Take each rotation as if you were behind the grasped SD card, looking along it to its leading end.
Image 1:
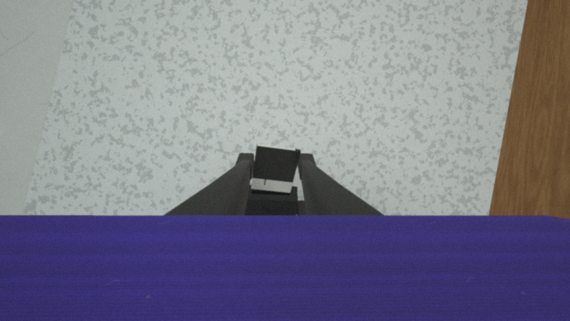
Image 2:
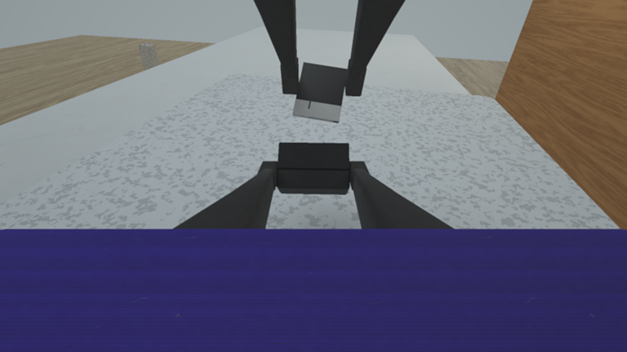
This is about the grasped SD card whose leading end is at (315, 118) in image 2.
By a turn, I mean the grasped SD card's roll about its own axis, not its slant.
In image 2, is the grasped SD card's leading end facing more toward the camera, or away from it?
toward
